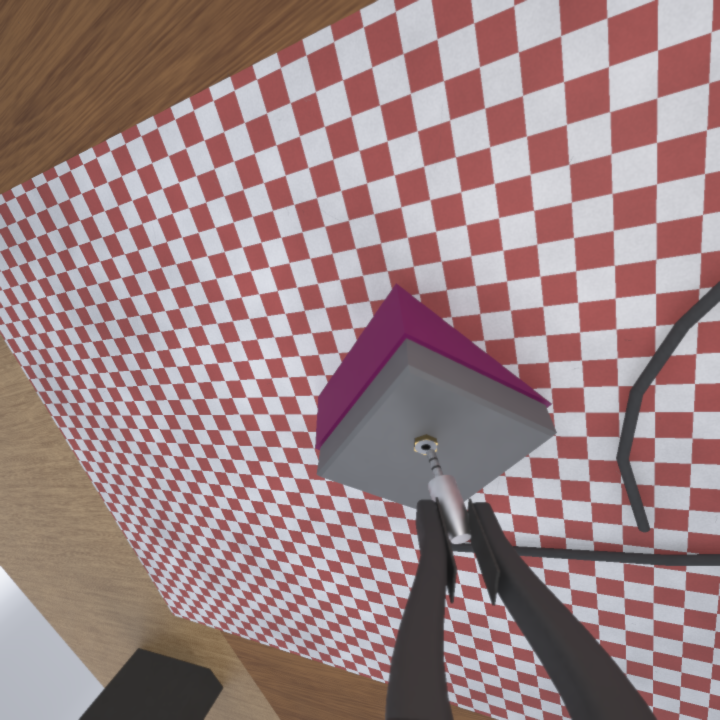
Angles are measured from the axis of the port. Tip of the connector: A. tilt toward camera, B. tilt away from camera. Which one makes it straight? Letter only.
B
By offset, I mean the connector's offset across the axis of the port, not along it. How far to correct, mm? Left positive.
1.5 mm
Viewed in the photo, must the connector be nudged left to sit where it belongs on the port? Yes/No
Yes
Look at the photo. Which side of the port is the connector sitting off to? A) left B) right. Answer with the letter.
B
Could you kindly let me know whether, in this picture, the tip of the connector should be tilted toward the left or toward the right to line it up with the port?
The tip should be tilted toward the right.
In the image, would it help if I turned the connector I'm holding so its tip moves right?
Yes
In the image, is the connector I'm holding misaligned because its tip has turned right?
No
